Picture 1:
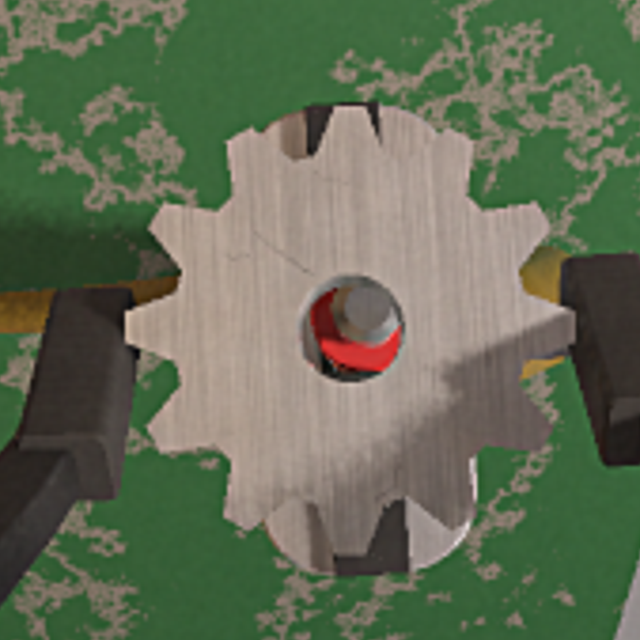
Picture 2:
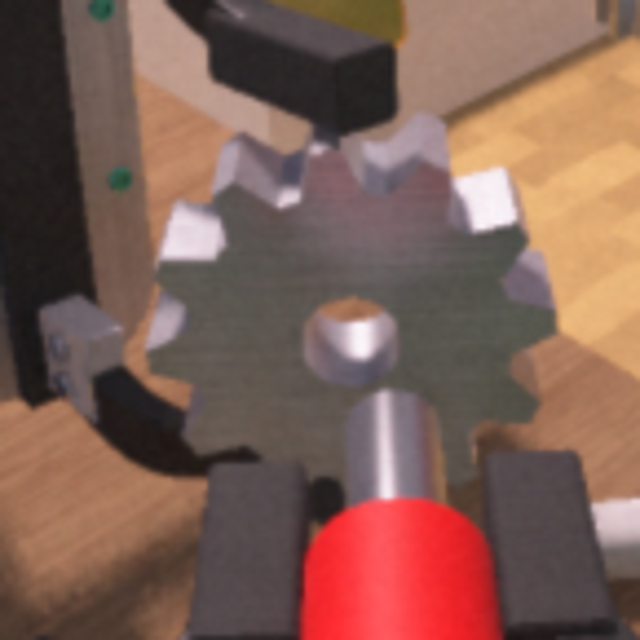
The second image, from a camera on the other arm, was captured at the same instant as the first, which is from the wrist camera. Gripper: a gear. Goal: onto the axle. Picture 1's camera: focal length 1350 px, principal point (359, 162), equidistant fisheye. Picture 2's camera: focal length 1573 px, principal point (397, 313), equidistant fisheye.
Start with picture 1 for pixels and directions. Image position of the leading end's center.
(350, 334)

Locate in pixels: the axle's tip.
(367, 307)

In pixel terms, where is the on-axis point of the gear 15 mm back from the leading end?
(350, 329)

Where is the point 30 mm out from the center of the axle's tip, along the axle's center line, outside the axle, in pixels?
(370, 292)

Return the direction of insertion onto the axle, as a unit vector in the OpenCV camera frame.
[0.00, 0.17, 0.99]

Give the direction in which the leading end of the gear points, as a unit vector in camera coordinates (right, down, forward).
[0.00, 0.17, 0.99]

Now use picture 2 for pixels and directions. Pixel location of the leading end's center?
(351, 343)

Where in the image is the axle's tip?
(392, 421)

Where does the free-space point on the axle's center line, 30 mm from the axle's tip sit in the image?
(387, 299)

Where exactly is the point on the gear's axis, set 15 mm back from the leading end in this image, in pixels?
(351, 289)

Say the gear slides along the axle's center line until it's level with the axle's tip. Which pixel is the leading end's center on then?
(351, 444)

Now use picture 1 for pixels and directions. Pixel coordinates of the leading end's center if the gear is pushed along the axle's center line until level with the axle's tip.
(351, 341)

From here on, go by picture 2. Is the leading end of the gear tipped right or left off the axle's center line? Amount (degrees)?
0 degrees

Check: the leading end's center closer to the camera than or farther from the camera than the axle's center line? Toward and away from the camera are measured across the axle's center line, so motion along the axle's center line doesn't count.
Farther

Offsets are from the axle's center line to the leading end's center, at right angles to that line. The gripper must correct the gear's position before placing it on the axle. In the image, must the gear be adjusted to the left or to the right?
To the right

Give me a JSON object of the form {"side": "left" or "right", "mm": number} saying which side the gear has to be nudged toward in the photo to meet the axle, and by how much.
{"side": "right", "mm": 4.8}

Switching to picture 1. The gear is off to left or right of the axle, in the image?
Left

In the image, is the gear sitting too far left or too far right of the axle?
Left
